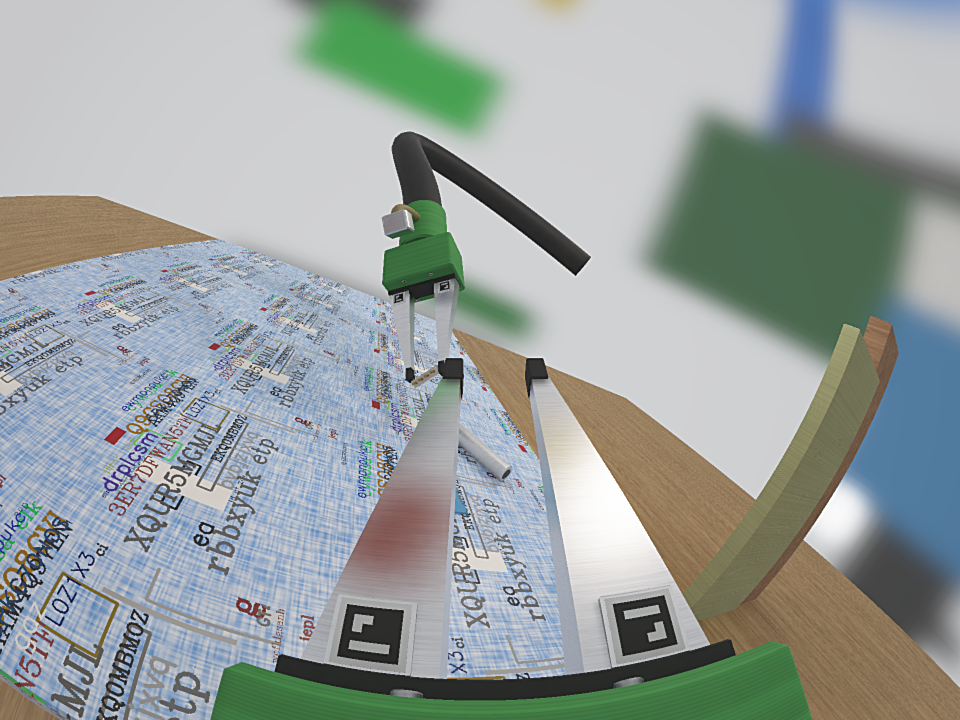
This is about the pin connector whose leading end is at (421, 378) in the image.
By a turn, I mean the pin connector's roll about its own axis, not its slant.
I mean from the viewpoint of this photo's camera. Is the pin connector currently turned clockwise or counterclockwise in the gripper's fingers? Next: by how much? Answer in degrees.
counterclockwise, 20°
